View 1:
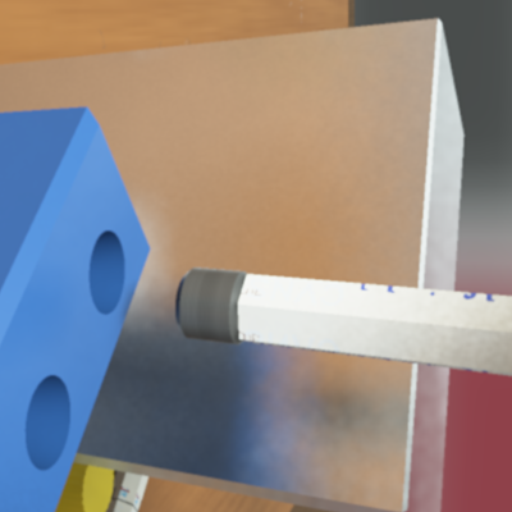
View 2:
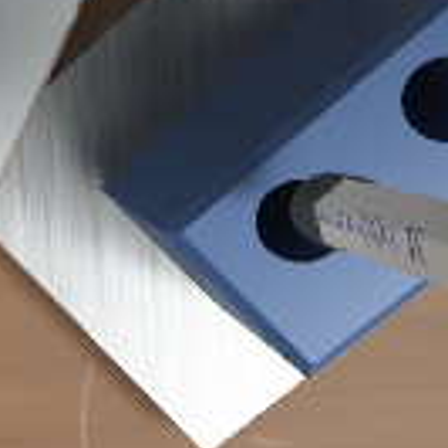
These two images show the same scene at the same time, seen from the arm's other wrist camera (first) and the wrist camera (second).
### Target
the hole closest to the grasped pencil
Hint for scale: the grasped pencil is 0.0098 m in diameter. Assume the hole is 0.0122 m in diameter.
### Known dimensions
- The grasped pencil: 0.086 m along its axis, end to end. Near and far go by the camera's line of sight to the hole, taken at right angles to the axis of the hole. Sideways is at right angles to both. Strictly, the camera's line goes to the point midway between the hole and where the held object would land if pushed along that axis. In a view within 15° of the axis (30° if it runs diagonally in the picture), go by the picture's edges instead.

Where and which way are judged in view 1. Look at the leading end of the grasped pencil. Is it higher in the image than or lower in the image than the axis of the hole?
Lower
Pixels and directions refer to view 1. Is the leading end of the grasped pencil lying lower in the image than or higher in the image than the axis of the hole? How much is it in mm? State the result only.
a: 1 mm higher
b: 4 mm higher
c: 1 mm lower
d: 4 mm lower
d
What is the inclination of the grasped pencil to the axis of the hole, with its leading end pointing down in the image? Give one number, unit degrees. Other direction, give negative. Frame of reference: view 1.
-2.1
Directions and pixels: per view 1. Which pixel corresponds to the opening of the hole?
(107, 272)
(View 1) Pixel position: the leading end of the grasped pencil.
(185, 302)
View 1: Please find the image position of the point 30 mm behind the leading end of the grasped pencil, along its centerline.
(432, 328)
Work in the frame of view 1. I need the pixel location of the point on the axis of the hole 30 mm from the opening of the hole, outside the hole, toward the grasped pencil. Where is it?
(330, 283)
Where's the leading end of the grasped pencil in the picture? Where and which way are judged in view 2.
(327, 207)
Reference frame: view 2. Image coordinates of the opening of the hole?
(301, 221)
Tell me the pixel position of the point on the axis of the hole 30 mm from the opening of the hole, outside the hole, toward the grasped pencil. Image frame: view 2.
(396, 263)
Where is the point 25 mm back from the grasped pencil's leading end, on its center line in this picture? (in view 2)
(417, 234)
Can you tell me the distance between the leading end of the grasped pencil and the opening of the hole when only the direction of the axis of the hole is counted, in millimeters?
11 mm
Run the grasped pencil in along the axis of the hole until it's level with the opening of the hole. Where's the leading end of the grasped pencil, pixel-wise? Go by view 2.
(297, 195)
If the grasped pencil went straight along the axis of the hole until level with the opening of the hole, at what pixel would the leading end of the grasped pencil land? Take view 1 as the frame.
(110, 297)
